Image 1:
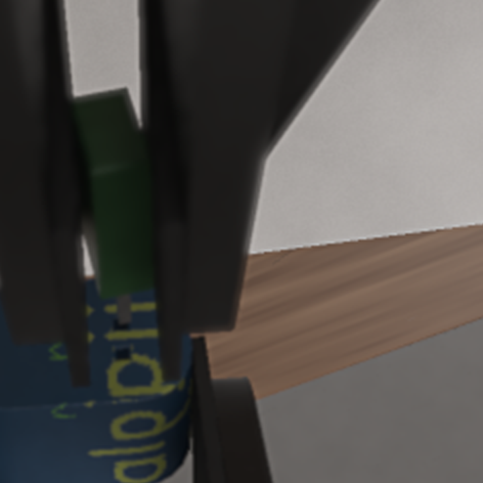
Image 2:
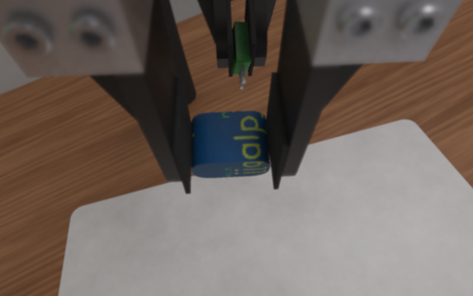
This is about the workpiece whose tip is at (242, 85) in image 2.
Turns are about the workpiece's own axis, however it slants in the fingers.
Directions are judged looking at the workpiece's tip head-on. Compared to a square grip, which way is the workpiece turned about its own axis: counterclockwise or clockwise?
Clockwise

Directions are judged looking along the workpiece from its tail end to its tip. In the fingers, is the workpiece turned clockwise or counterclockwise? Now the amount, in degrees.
9.7° counterclockwise
